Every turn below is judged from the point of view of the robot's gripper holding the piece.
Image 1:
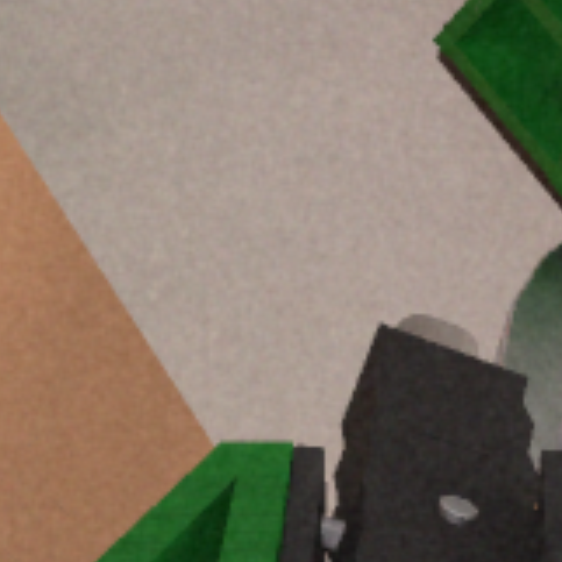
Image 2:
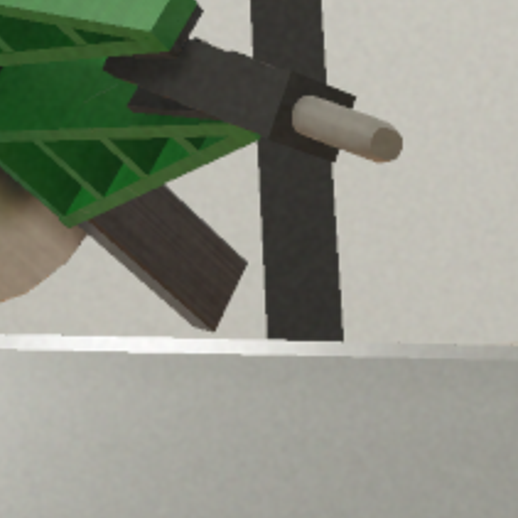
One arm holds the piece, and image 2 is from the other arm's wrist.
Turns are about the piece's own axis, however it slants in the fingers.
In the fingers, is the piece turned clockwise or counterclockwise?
clockwise

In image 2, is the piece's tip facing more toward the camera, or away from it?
toward

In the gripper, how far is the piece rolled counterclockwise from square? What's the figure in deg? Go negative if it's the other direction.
-20
